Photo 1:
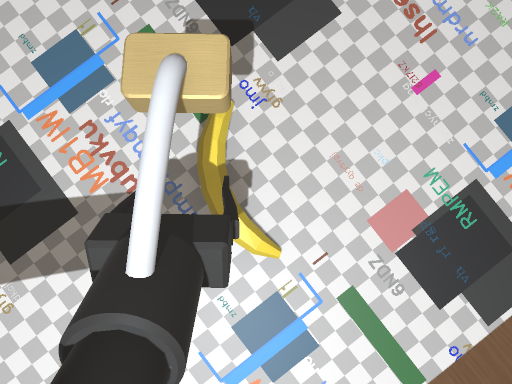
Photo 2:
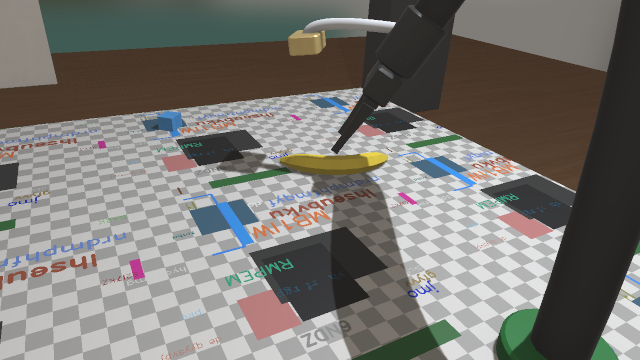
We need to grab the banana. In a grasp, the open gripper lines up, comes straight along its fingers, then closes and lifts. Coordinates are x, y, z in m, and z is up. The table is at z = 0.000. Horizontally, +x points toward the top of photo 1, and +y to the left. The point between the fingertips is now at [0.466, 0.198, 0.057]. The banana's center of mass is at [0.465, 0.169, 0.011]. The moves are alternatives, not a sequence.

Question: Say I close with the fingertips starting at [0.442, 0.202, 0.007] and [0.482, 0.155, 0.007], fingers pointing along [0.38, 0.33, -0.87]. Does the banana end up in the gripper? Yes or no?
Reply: Yes

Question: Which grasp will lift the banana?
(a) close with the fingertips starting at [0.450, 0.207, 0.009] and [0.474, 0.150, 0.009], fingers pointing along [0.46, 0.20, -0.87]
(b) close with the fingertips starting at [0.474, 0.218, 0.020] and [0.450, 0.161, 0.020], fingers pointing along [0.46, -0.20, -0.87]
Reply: (a)

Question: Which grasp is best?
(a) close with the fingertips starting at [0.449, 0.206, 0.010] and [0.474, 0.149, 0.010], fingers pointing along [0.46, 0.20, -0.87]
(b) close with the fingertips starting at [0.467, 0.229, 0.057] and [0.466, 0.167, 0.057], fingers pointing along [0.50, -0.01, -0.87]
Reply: (a)
